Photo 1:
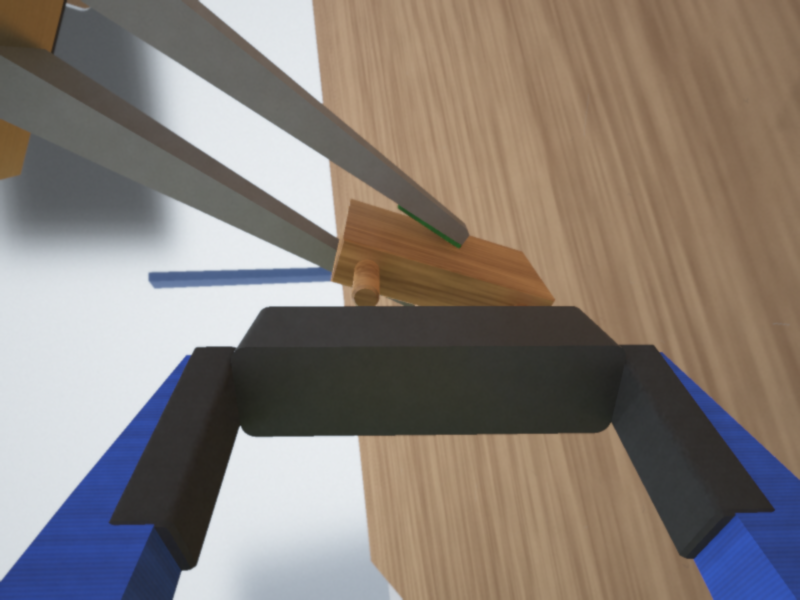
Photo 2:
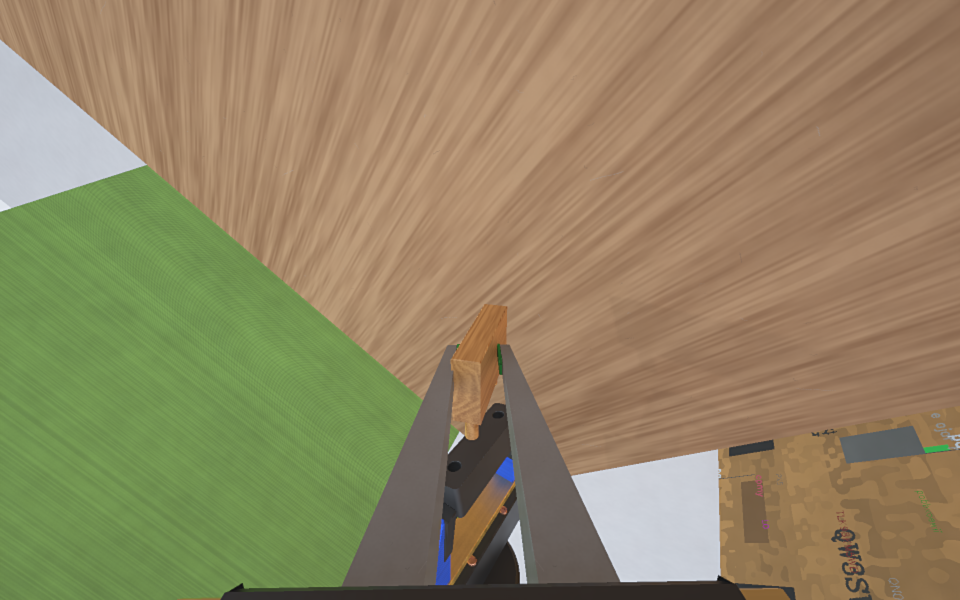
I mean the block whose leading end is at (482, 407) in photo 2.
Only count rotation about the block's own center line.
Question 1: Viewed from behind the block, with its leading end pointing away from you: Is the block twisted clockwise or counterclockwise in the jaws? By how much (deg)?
clockwise, 15.0°
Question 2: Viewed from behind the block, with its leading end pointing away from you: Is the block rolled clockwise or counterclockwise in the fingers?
clockwise
